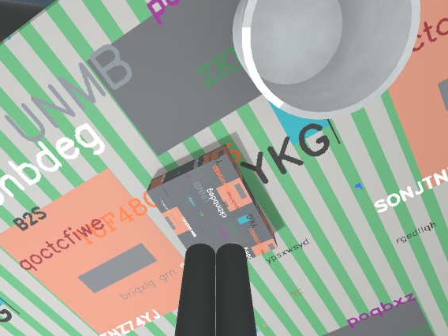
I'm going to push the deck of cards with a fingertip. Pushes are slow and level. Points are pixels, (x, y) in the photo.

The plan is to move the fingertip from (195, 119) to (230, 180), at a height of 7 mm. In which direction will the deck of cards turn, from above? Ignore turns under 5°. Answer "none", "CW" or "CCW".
CW
